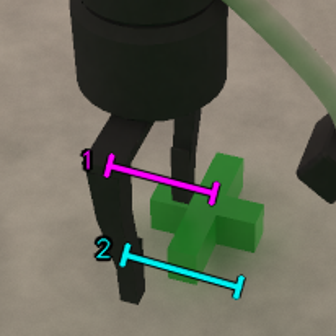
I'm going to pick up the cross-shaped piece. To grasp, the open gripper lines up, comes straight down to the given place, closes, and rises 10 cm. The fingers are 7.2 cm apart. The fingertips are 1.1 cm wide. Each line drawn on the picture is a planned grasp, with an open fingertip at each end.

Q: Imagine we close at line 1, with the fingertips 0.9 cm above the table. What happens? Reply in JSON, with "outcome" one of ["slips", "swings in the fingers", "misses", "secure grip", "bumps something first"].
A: {"outcome": "bumps something first"}
